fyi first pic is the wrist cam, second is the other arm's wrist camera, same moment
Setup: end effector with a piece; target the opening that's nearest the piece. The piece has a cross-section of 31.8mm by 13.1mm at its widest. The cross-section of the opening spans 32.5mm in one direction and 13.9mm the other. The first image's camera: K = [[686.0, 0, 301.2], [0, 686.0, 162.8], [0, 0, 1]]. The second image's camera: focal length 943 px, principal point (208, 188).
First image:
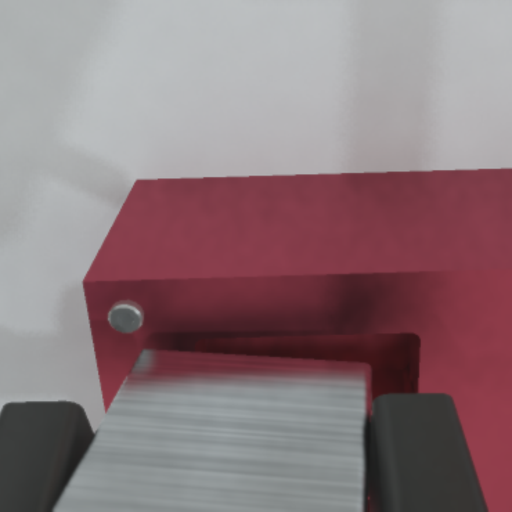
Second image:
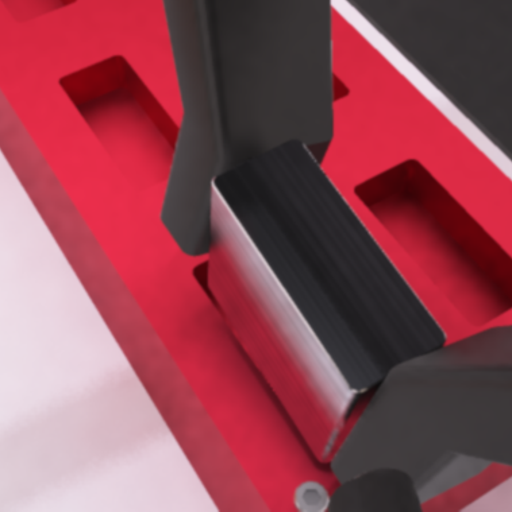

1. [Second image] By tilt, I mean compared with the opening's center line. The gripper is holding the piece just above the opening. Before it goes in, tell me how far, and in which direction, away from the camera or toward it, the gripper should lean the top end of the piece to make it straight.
7 degrees, away from the camera
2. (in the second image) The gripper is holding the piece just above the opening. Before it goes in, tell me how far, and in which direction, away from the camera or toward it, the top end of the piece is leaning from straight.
7 degrees, toward the camera
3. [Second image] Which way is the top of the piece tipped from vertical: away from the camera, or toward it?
toward
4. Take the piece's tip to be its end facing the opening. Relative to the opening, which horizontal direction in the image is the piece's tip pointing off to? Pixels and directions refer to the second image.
Left
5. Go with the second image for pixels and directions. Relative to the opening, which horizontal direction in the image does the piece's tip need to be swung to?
Right
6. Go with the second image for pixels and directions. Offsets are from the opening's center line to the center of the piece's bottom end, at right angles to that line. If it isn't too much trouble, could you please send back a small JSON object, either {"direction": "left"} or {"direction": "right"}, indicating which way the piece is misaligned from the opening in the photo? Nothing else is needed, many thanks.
{"direction": "right"}
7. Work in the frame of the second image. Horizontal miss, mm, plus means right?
3.1 mm
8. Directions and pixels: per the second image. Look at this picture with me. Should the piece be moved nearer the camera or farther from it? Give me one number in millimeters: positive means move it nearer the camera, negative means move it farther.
-7.0 mm
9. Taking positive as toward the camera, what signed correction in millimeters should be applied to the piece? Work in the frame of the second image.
-7.0 mm
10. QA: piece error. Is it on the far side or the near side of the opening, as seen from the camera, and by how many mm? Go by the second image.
Near side, 7.0 mm
